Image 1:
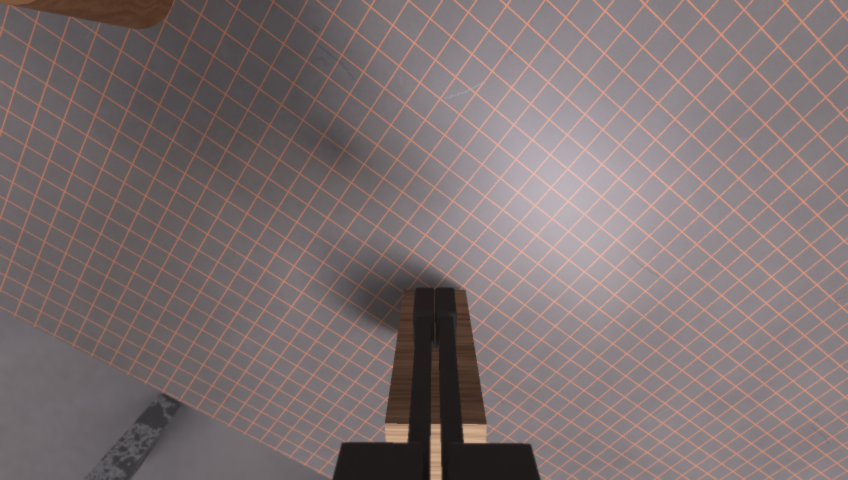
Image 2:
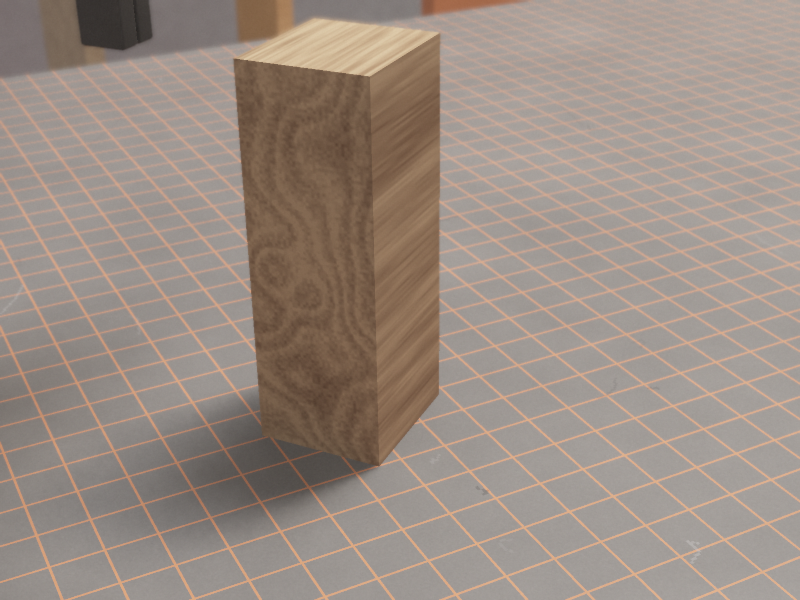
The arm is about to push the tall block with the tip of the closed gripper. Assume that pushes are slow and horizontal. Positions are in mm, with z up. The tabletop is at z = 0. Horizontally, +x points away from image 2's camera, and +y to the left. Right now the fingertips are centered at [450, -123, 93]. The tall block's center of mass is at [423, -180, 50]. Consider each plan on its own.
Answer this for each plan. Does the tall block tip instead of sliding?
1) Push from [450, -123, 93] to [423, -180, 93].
Yes.
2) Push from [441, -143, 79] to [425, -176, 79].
Yes.
